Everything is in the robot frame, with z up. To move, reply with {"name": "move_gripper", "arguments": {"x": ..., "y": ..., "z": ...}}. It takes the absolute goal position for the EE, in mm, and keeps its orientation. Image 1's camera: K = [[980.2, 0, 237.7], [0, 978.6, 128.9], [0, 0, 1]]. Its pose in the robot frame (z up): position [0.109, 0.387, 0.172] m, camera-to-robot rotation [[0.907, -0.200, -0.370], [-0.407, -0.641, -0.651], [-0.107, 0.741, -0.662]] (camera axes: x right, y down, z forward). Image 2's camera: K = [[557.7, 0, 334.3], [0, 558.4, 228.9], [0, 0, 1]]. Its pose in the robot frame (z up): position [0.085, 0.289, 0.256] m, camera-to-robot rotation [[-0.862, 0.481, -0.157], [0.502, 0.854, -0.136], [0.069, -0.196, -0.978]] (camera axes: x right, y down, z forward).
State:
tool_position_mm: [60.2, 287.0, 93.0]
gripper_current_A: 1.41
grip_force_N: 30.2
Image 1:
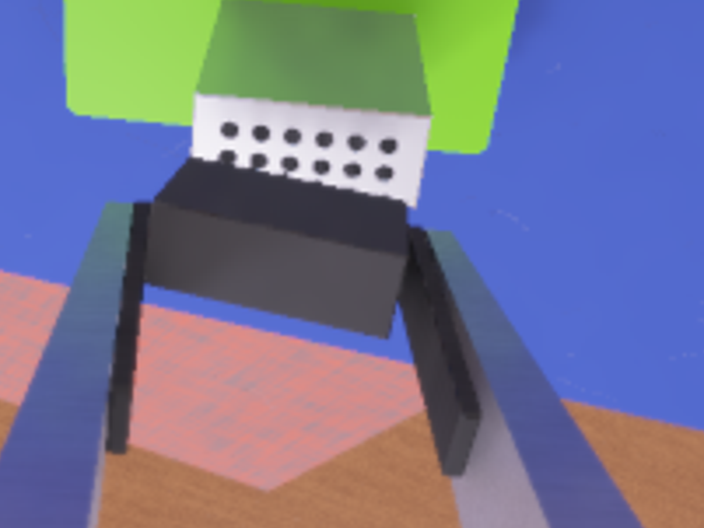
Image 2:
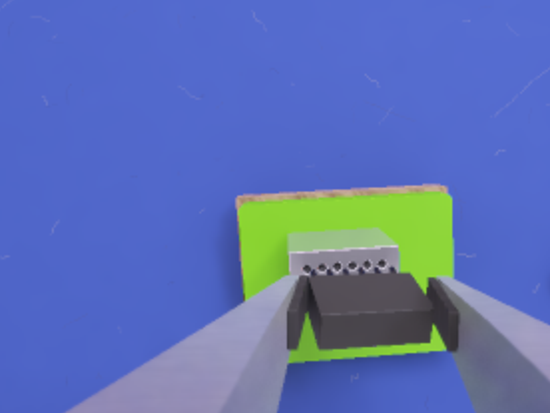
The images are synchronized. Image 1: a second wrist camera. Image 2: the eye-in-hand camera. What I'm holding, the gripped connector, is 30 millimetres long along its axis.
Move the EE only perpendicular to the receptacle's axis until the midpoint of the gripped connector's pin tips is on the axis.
{"name": "move_gripper", "arguments": {"x": 61.7, "y": 287.7, "z": 92.6}}

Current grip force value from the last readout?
30.2 N
